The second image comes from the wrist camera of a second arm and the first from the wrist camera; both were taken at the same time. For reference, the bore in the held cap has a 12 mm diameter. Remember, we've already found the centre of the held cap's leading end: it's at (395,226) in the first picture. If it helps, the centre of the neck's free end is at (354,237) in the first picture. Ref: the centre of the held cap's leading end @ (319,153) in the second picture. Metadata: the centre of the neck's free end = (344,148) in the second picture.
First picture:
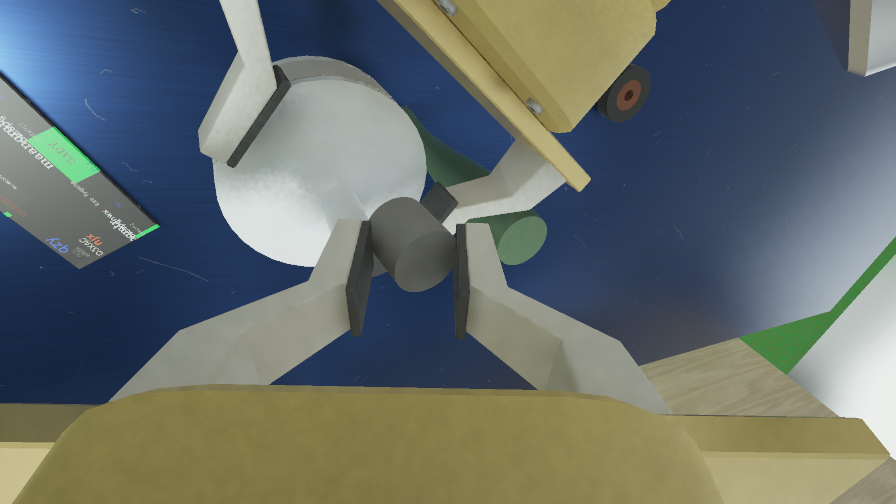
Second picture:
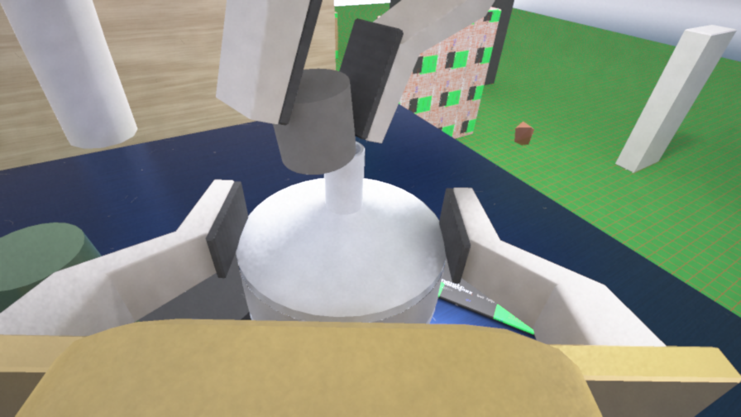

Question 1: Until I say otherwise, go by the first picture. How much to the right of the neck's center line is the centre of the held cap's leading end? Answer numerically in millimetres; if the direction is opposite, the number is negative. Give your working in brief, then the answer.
Leading end at (395,226), neck at (354,237)
Gap along the axis ≈ 2.8 mm
Pushed straight on, it lands at (391,220)
Its miss has a component of 40.9 px to the right
Scale that way ≈ 4.05 px/mm
Offset = 40.9 / 4.05 = 10.1 mm
Answer: 10.1
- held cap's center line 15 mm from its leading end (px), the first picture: (425,260)
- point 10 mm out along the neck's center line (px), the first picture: (366,262)
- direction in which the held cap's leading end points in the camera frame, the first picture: [-0.53, -0.55, 0.65]
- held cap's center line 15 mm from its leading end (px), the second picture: (308,88)
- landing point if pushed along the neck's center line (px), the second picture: (319,164)
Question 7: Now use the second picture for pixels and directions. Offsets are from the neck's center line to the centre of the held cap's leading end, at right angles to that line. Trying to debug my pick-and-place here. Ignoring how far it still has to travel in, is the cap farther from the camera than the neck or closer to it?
Closer
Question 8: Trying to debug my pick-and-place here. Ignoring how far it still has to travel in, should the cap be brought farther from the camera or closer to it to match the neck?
Farther
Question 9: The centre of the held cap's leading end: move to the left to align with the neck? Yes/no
no
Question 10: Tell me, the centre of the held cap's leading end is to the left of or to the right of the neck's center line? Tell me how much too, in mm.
left, 5.8 mm
